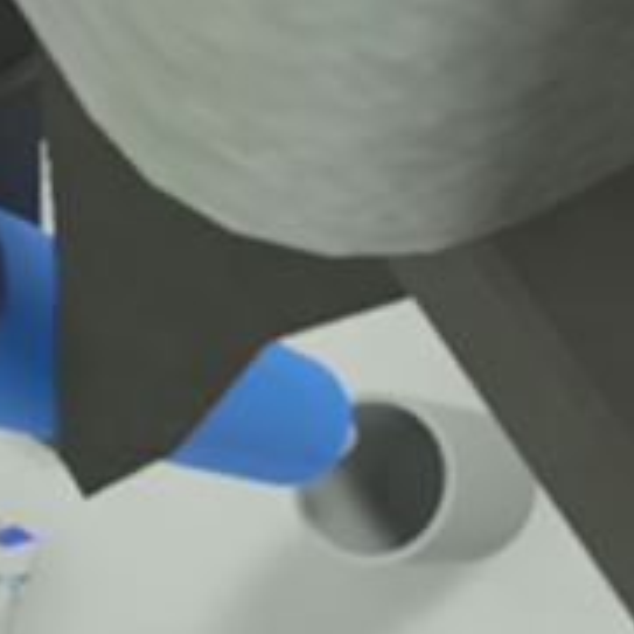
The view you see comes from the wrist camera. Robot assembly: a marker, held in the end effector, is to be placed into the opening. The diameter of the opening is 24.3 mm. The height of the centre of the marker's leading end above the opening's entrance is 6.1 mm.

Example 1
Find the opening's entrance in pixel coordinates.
[370, 478]

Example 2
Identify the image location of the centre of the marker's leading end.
[353, 442]

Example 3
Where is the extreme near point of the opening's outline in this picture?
[446, 486]

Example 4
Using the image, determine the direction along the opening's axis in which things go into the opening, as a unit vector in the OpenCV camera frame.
[0.56, 0.00, 0.83]

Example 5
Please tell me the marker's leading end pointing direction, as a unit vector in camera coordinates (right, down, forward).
[0.45, 0.03, 0.89]

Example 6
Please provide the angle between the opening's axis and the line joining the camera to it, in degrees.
22°

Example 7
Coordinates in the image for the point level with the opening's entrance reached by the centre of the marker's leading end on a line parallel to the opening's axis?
[368, 444]

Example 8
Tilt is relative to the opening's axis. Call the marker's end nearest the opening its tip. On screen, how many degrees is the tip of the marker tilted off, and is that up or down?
3°, down

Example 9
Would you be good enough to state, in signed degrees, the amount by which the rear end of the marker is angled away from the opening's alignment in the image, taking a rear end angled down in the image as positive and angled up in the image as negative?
-3°

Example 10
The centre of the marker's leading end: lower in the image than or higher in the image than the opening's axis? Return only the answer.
Higher

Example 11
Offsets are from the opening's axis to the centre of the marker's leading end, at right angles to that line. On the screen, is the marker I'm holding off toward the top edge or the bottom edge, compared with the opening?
top

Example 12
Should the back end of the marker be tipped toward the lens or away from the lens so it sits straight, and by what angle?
Away from the lens, 7°

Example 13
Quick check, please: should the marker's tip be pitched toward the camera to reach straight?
Yes
